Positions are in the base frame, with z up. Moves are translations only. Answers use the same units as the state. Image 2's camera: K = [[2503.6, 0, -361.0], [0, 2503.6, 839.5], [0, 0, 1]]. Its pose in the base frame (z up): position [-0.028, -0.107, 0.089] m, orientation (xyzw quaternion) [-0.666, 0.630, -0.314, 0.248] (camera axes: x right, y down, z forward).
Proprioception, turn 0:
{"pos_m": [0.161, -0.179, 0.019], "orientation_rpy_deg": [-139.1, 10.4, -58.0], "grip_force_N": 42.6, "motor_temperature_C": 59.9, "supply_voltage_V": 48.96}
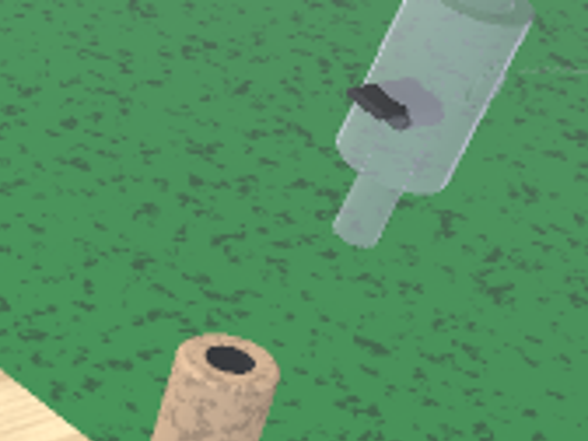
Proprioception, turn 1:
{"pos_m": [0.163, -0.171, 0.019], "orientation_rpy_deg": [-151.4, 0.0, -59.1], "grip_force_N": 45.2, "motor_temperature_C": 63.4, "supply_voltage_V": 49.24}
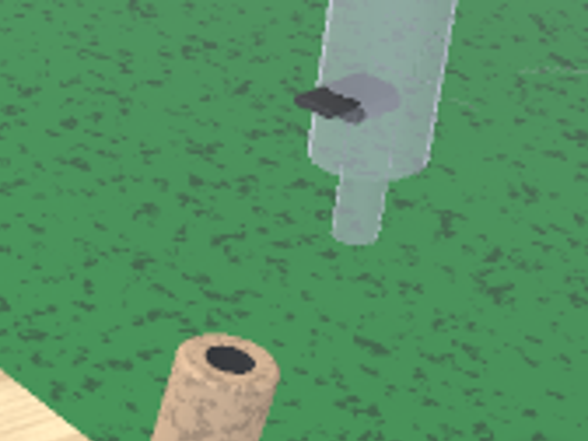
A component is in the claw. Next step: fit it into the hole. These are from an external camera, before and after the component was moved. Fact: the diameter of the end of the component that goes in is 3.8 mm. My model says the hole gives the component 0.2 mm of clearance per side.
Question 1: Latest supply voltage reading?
49.24 V

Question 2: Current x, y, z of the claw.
[0.163, -0.171, 0.019]

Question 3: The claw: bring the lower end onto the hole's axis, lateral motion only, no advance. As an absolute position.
[0.150, -0.160, 0.019]

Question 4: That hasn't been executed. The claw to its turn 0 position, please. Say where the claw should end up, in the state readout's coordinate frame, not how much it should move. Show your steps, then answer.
Now at [0.163, -0.171, 0.019]
Move by [-0.002, -0.008, 0.000]
x: 0.163 - 0.002 = 0.161
y: -0.171 - 0.008 = -0.179
z: 0.019 + 0.000 = 0.019
Answer: [0.161, -0.179, 0.019]
